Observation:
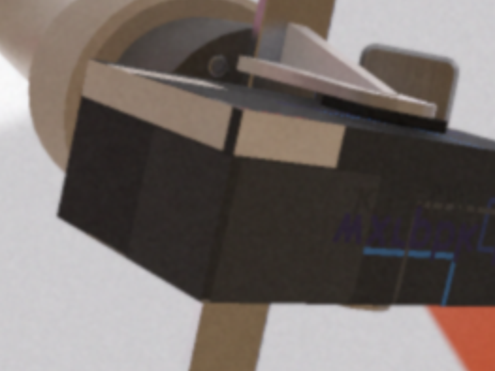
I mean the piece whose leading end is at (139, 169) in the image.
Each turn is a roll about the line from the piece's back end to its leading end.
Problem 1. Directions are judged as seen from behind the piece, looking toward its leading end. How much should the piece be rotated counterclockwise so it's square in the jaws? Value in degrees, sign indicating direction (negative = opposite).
-1
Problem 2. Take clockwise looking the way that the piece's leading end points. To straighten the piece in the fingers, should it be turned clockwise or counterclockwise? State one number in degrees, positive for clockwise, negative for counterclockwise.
1
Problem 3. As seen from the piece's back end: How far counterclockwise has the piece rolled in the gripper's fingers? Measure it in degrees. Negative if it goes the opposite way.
1
